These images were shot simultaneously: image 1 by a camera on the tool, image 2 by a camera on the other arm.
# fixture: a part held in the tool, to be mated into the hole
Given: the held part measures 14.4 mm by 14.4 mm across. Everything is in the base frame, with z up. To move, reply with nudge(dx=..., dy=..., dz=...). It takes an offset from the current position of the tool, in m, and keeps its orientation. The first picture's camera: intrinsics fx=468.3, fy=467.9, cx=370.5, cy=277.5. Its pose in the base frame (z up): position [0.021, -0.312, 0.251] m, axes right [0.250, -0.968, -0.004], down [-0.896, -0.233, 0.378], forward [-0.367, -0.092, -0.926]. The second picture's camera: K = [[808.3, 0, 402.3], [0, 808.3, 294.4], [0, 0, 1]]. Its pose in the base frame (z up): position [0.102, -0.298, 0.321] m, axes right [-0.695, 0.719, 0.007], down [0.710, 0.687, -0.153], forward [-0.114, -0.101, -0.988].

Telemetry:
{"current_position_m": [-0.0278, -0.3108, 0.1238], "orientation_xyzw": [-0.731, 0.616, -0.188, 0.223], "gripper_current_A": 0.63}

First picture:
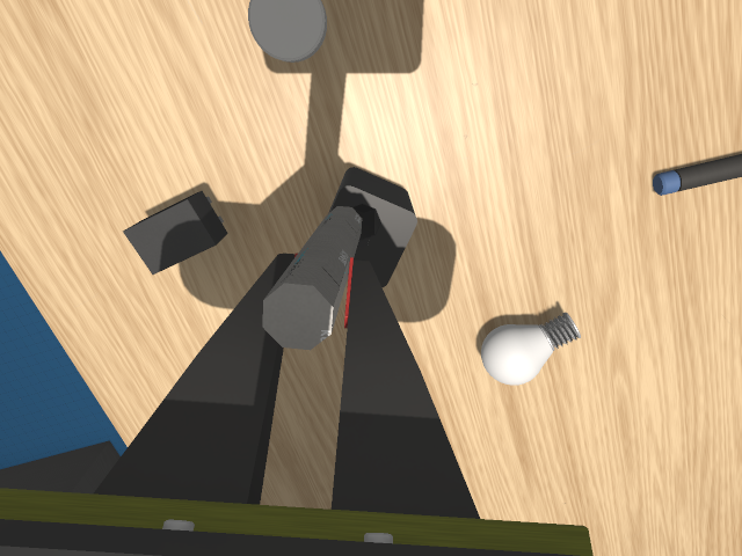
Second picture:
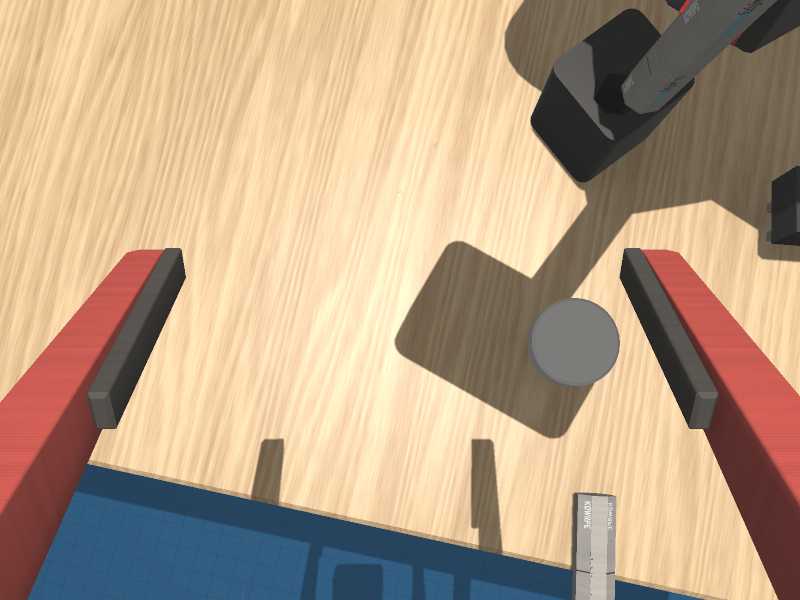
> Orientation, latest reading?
[-0.731, 0.616, -0.188, 0.223]
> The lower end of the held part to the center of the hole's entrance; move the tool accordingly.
nudge(dx=-0.0023, dy=-0.0077, dz=-0.0184)
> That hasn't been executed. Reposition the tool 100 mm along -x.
nudge(dx=-0.1000, dy=0.0000, dz=0.0000)
